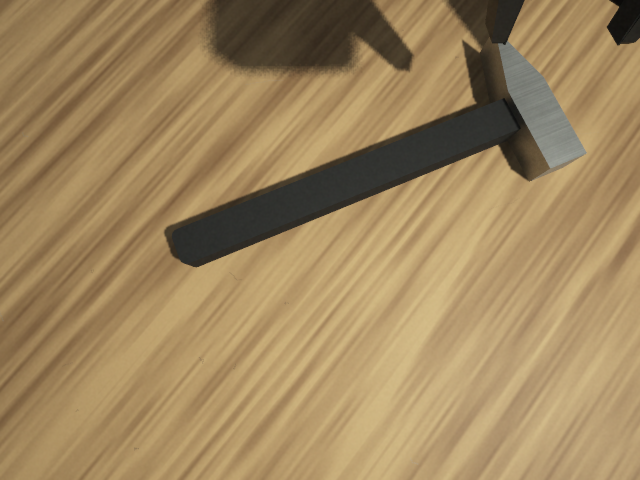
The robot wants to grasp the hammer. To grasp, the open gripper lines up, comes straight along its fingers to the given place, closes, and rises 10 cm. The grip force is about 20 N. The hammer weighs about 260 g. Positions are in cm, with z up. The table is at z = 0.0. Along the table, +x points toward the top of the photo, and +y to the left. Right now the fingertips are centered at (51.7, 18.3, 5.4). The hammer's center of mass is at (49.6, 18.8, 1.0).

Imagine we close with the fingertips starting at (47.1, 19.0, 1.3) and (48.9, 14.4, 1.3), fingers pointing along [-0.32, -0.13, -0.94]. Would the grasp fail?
No.
